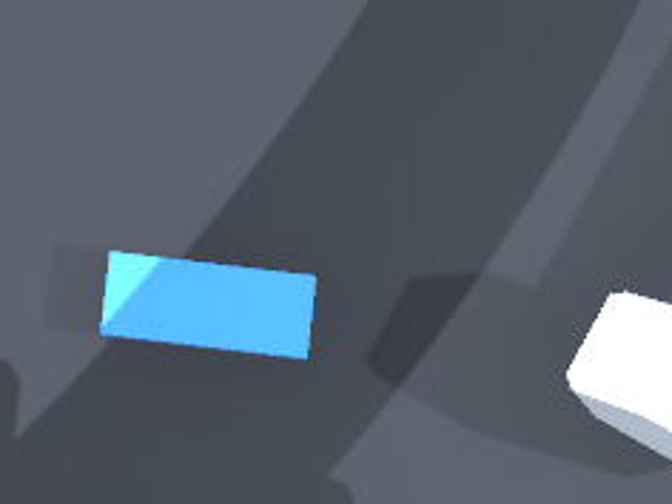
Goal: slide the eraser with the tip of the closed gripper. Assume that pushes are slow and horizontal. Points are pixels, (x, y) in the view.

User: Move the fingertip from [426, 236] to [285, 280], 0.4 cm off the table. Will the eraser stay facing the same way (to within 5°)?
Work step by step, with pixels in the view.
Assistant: In the view, it goes mostly left.
The center of mass is at [207, 306].
The push's line passes through the center of mass.
Pushing left, through the center of mass, slides it with almost no turn.
Answer: Yes
